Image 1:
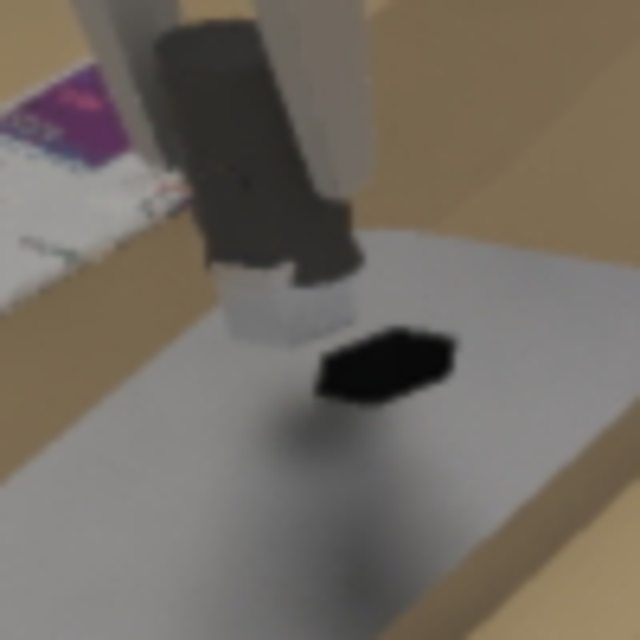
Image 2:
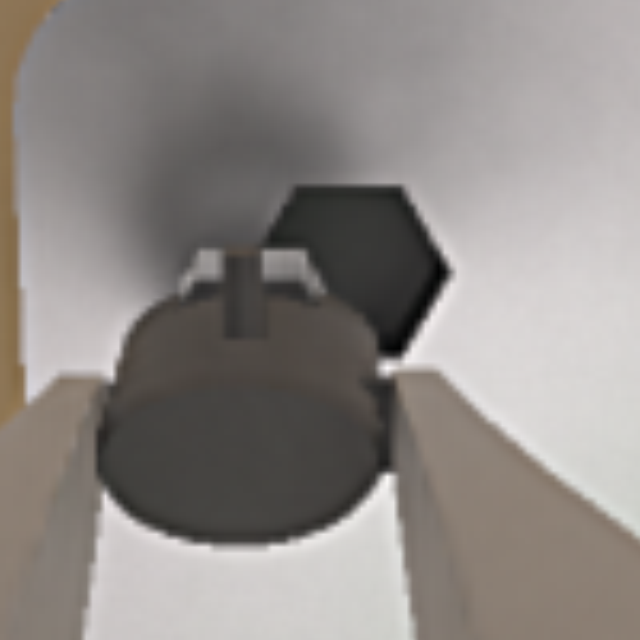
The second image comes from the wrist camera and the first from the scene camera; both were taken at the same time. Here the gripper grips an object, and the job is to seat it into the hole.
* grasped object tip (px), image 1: [298, 315]
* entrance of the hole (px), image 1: [385, 366]
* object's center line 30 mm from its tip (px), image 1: [233, 62]
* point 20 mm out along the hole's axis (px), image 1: [347, 199]
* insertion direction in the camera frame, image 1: [0.19, 0.91, 0.37]
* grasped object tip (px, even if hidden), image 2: [252, 331]
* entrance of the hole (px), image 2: [348, 274]
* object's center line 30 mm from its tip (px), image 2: [239, 456]
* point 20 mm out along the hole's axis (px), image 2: [359, 343]
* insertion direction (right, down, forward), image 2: [-0.01, -0.24, 0.97]
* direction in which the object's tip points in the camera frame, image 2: [0.02, -0.24, 0.97]
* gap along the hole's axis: 0.0065 m
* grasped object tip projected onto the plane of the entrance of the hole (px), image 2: [252, 309]
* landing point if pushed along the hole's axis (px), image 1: [311, 368]
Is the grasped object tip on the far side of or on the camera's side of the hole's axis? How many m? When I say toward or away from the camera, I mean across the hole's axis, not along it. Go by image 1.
far side, 0.0032 m
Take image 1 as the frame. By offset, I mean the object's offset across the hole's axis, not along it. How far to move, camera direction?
3.2 mm toward the camera.
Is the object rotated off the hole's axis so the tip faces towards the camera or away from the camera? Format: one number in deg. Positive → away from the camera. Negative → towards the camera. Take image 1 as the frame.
-1
